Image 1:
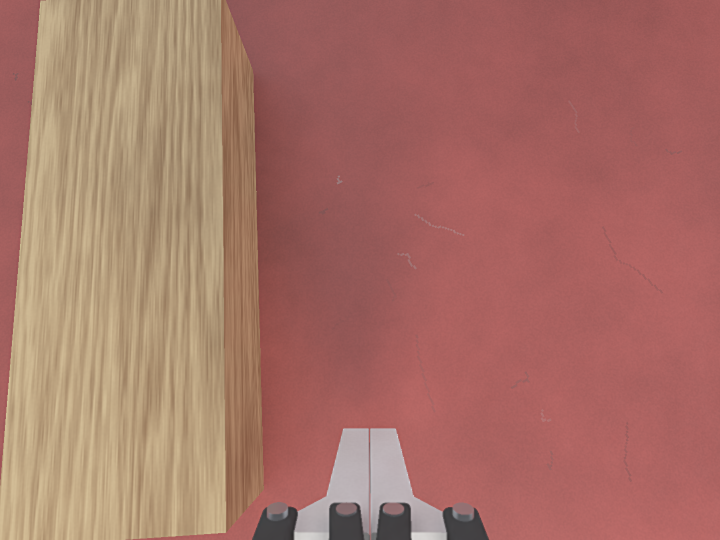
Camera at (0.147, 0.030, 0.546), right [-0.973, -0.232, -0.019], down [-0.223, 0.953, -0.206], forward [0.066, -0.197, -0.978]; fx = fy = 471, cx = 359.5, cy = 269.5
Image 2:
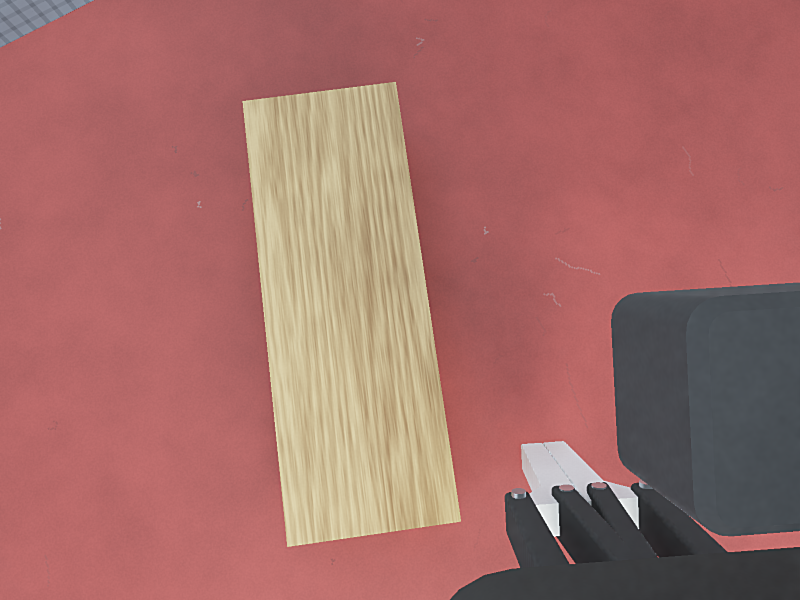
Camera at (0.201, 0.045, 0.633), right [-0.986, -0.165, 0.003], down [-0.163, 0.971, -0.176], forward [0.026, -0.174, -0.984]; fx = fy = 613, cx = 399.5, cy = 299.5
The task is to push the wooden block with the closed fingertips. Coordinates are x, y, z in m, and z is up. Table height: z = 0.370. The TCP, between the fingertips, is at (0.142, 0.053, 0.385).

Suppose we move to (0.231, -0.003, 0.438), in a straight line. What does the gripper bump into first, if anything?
The wooden block

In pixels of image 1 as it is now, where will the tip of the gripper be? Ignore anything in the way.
(70, 155)

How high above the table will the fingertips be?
0.068 m

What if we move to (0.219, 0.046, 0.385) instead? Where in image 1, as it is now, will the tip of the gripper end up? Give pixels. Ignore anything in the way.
(150, 367)

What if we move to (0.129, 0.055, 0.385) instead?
(405, 461)

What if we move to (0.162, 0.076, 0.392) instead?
(288, 508)

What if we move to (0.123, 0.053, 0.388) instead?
(429, 460)
